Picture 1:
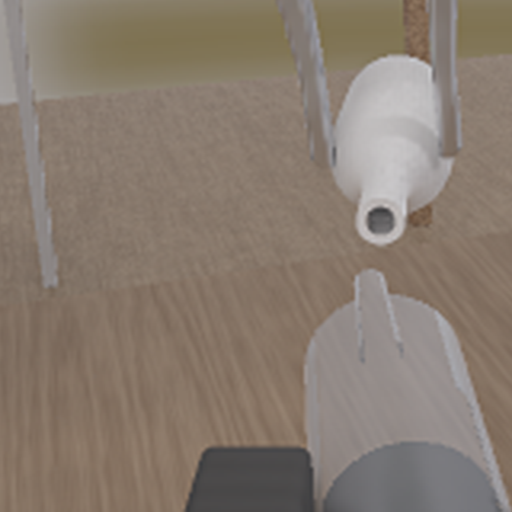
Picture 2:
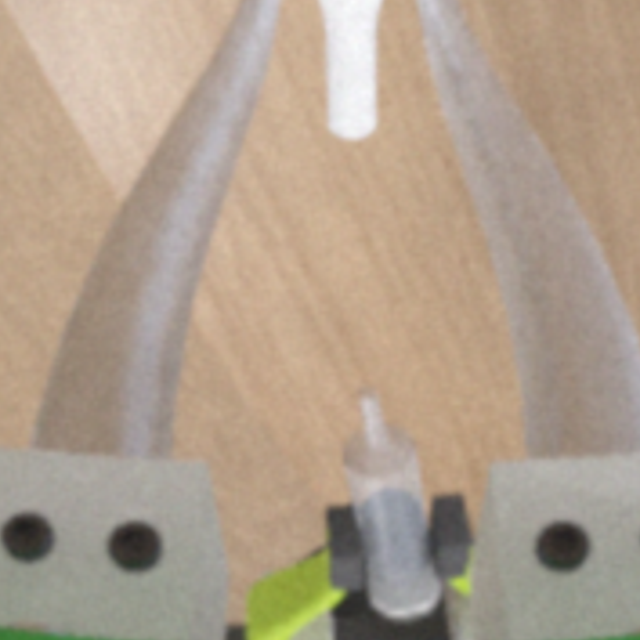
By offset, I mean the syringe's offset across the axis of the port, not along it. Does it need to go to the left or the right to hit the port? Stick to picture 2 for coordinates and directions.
left

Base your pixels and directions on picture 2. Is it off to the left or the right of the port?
right

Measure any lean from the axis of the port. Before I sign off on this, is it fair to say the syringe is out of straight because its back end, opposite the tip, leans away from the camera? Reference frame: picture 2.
Yes

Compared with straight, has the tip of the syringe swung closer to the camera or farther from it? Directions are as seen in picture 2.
closer

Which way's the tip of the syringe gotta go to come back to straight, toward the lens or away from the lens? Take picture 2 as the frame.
Away

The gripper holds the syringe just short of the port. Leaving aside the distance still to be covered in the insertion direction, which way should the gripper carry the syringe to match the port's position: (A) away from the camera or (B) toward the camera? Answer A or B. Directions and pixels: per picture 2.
A

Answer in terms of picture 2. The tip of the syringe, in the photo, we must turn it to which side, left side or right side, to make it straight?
right
